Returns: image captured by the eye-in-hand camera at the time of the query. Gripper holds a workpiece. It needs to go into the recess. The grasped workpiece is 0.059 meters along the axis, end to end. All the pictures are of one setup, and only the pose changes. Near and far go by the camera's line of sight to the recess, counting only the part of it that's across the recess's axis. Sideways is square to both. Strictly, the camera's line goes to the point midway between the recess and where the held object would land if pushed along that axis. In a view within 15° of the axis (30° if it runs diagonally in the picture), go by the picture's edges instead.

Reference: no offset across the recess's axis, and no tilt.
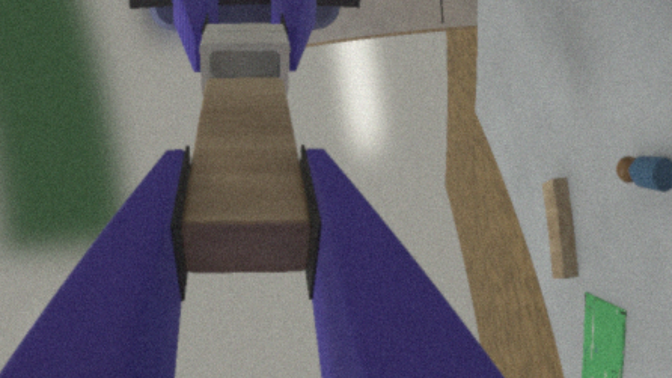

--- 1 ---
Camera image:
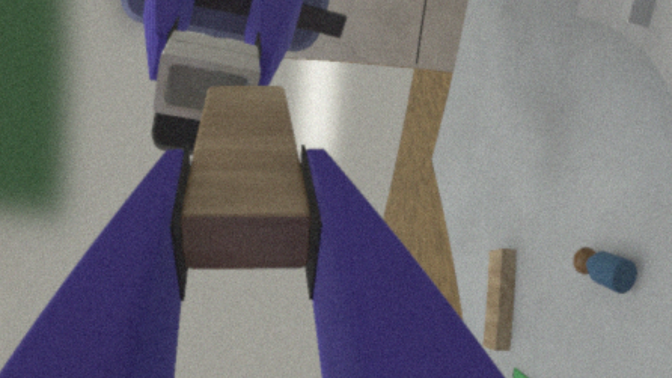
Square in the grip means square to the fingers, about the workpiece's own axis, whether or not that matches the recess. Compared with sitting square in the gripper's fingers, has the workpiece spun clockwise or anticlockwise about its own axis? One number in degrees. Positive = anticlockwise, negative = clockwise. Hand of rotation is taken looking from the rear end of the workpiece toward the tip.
0.0

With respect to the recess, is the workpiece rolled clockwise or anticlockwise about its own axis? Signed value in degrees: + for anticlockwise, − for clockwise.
12.7

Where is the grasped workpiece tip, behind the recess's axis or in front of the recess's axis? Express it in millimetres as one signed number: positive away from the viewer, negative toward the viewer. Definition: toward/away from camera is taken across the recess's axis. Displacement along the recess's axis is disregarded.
1.8

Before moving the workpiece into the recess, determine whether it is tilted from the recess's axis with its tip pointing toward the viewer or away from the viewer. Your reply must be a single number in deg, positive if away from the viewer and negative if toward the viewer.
3.3

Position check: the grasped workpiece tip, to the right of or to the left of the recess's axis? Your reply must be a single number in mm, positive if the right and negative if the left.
11.1
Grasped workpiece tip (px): [246, 105]
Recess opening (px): [205, 91]
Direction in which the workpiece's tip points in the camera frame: [-0.02, -0.55, 0.83]

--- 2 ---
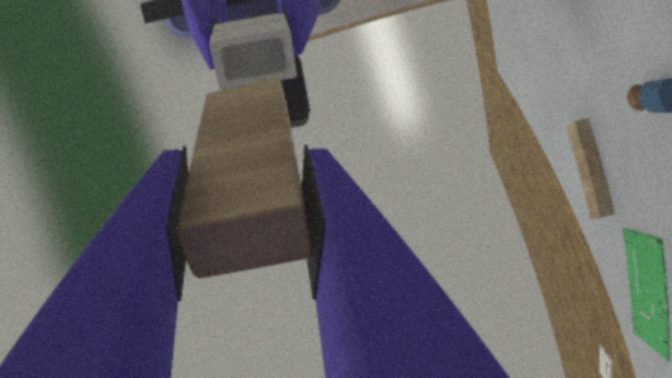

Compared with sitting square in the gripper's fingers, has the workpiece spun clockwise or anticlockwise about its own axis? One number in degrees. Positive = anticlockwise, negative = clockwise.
13.6

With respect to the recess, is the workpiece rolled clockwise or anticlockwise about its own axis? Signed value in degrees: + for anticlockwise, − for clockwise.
3.3

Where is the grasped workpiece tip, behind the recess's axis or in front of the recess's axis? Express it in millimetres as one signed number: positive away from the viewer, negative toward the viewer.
0.3

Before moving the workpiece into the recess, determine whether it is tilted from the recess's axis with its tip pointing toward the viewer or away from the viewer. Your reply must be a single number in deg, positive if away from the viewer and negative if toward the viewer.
2.8

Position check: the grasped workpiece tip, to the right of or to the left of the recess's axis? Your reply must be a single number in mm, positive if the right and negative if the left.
-2.4
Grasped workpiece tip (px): [246, 103]
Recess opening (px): [253, 59]
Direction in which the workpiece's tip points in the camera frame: [-0.02, -0.56, 0.83]

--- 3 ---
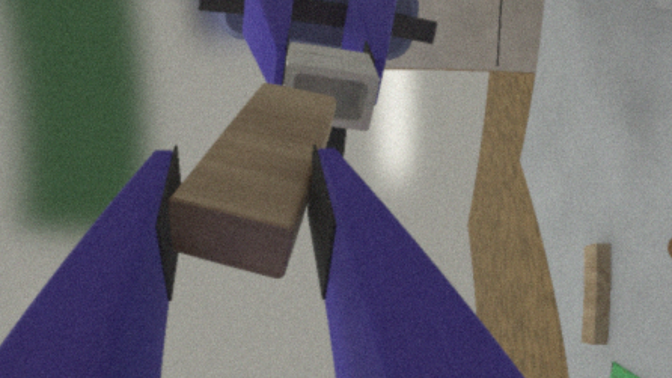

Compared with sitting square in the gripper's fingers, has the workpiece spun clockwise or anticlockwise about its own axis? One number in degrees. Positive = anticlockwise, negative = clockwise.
-6.5

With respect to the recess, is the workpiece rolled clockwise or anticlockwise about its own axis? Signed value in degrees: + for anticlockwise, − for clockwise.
-0.9

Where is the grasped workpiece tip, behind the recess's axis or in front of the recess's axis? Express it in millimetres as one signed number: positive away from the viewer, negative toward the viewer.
-1.7

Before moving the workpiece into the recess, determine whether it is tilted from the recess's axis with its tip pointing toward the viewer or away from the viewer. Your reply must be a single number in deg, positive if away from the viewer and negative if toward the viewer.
3.0

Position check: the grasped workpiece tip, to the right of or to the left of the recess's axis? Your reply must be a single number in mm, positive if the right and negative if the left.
-9.0
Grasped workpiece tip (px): [296, 108]
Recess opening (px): [329, 98]
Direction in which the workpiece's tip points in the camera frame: [0.25, -0.53, 0.81]

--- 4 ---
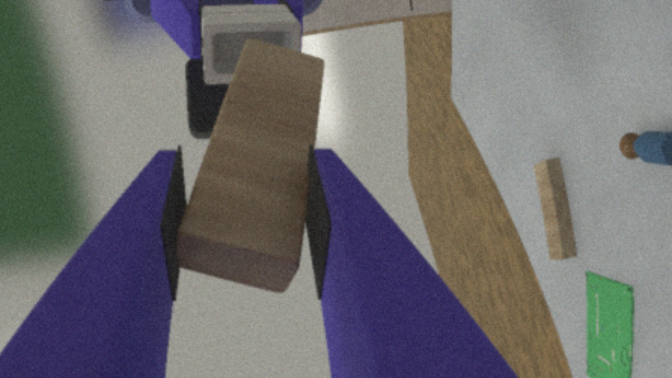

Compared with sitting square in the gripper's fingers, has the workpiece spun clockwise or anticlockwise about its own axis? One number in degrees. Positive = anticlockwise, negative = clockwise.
-11.3

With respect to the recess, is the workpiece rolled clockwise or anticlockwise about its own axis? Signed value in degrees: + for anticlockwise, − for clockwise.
-12.0

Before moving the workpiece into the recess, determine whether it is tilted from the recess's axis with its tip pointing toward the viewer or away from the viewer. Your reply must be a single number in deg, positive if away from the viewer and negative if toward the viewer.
-6.6

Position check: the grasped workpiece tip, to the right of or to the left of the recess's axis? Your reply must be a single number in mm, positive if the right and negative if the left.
5.8
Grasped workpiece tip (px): [281, 64]
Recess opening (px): [252, 53]
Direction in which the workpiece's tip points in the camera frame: [0.16, -0.76, 0.63]

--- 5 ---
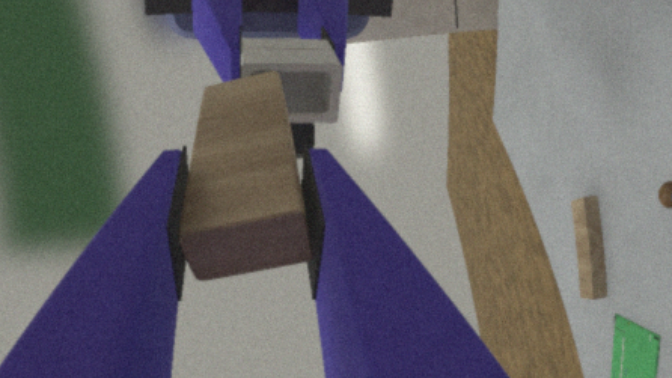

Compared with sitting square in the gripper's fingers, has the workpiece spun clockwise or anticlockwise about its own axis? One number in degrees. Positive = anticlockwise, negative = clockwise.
13.7

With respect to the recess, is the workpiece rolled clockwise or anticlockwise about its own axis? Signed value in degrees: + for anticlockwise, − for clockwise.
13.7

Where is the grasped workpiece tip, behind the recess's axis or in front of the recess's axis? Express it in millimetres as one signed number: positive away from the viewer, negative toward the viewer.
-1.4

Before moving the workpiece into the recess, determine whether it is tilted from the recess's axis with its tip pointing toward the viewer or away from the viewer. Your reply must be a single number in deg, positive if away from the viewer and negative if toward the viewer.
0.0

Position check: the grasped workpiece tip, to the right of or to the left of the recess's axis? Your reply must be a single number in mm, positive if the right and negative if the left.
-12.2
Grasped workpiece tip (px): [245, 96]
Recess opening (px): [291, 93]
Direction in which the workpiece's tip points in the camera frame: [-0.03, -0.60, 0.80]

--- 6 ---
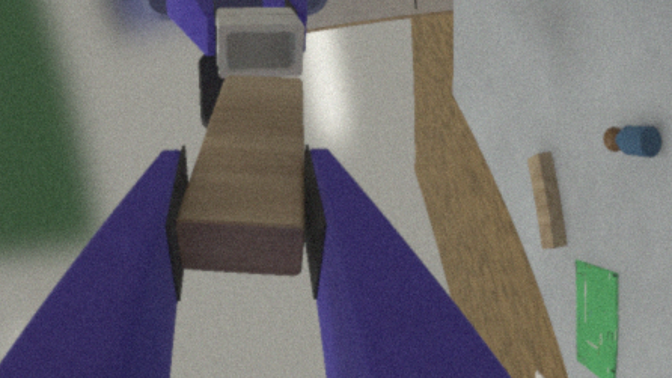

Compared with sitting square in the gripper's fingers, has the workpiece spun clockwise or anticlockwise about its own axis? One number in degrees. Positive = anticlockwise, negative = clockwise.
0.0

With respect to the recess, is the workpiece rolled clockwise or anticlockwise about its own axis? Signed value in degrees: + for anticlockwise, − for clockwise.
0.0

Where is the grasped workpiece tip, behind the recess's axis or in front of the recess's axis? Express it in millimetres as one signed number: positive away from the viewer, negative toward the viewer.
2.4

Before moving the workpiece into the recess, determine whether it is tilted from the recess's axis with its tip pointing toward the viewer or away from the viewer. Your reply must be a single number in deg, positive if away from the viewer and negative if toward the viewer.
3.1

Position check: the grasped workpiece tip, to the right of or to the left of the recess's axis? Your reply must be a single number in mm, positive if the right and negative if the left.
-3.2
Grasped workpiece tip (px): [263, 95]
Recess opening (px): [261, 51]
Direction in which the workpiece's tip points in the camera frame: [0.07, -0.61, 0.79]

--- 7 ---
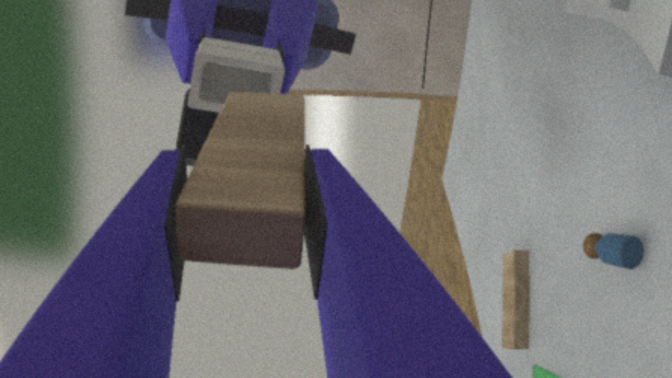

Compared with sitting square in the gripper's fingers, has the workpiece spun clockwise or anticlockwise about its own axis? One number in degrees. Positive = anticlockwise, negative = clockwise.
-1.2

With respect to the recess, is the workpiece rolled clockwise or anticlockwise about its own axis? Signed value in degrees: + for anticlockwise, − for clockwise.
9.7

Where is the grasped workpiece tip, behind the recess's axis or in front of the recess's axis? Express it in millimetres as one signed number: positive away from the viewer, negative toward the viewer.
2.1

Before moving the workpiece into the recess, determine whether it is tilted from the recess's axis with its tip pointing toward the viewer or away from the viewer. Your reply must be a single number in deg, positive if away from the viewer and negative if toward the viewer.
1.3

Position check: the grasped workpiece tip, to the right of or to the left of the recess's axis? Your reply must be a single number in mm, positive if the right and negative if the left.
8.4
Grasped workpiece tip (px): [266, 112]
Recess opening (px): [235, 87]
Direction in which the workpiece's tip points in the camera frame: [0.08, -0.51, 0.86]
